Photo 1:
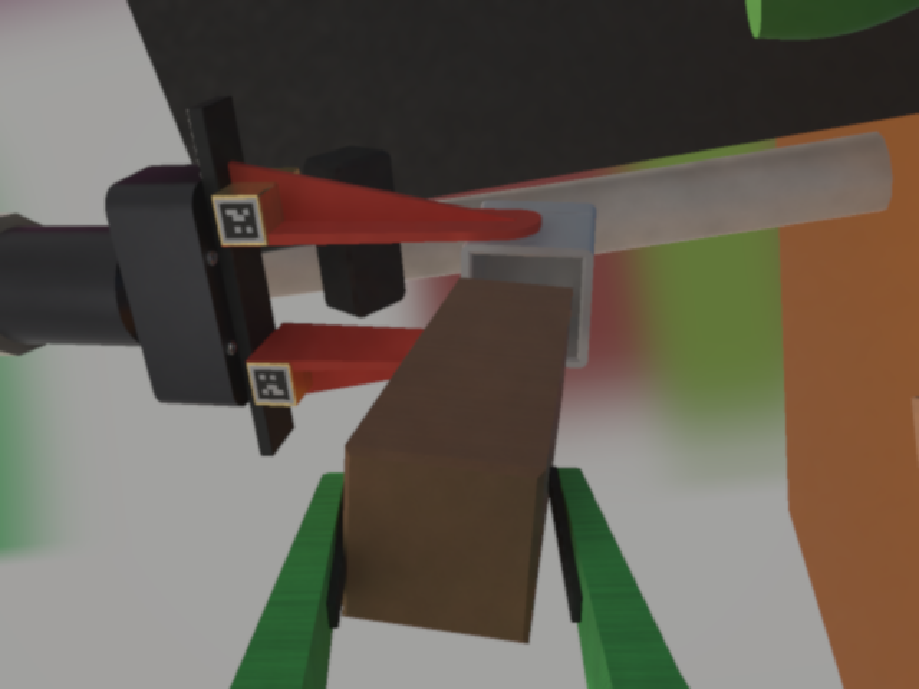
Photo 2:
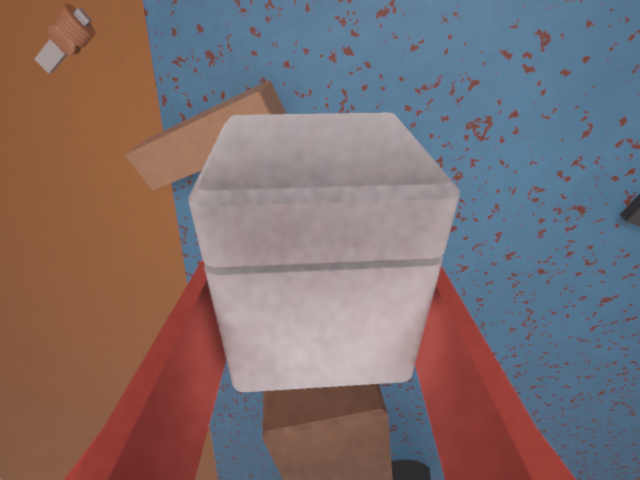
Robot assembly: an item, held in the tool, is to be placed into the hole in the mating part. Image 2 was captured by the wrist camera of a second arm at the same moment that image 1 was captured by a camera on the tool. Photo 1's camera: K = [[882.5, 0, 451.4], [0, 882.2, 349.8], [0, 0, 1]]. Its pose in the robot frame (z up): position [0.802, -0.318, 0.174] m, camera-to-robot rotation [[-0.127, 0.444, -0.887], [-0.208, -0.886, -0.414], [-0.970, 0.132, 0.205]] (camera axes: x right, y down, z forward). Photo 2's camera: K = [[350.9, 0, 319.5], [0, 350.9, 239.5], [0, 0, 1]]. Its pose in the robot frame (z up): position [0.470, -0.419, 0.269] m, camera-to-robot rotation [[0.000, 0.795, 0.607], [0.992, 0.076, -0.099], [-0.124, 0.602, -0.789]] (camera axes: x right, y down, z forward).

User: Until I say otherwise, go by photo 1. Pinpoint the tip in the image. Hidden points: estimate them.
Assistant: (512, 335)
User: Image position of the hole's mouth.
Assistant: (525, 307)
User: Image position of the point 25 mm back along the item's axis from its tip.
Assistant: (503, 362)
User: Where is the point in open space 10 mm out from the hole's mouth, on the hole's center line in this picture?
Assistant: (522, 321)
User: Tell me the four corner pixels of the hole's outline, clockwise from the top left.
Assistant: (471, 254), (582, 259), (577, 359), (472, 352)
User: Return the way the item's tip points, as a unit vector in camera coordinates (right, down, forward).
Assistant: [0.17, -0.31, 0.94]
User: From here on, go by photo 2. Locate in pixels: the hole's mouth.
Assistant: (318, 316)
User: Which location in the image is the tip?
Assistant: (317, 368)
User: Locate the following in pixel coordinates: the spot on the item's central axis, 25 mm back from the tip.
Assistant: (328, 412)
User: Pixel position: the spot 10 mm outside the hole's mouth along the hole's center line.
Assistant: (318, 341)
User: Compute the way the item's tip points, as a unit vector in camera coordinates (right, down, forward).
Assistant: [-0.15, -0.80, -0.58]
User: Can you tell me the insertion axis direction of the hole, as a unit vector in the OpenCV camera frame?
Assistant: [0.00, -0.82, -0.58]
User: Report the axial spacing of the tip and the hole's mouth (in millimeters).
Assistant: 19.9
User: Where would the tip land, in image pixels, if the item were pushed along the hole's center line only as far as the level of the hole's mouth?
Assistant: (317, 323)
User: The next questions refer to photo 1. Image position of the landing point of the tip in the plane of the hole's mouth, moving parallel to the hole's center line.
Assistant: (518, 308)
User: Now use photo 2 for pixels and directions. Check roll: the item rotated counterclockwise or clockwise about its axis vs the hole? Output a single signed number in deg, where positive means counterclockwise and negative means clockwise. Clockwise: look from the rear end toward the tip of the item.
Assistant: -2
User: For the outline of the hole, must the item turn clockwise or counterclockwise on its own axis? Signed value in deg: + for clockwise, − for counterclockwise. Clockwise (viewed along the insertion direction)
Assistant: -2
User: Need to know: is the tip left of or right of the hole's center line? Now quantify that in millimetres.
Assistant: 0.2 mm left
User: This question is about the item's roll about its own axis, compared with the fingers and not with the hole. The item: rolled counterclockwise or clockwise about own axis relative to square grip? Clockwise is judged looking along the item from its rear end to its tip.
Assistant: clockwise
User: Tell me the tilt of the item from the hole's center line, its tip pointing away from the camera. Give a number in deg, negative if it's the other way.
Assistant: 0
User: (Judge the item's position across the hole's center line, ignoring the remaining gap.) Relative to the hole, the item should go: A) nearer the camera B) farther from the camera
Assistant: B
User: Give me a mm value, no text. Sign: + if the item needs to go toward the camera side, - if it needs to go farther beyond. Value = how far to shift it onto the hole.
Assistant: -2.1
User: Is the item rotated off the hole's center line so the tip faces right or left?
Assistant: left
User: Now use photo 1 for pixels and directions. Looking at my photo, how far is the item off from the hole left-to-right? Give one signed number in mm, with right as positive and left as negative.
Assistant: -2.0 mm
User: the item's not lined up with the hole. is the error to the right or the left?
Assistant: to the left
